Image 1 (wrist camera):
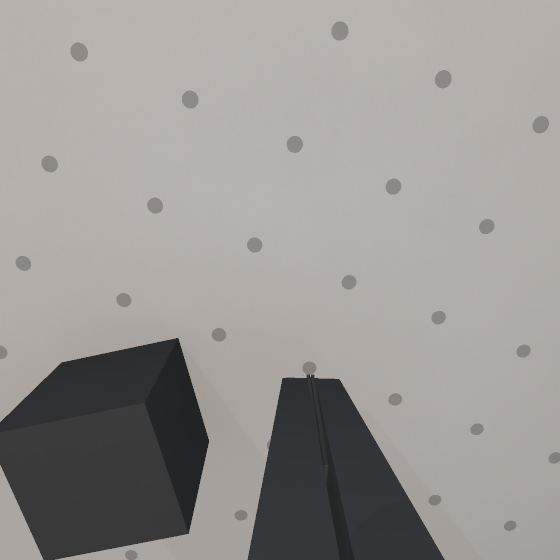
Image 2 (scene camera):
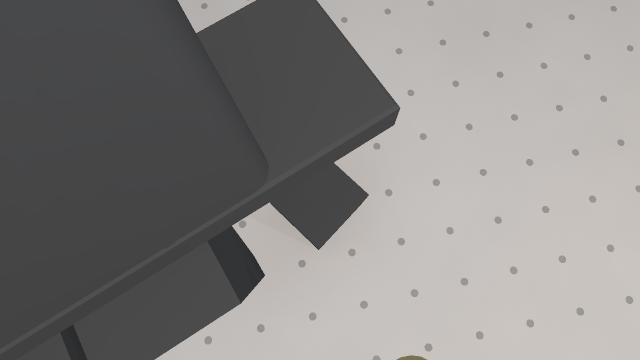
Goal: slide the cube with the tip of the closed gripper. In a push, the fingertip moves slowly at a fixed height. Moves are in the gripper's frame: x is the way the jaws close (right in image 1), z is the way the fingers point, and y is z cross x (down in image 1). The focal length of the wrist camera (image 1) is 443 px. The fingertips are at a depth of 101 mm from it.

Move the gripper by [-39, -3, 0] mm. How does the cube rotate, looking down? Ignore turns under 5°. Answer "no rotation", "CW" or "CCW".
CCW
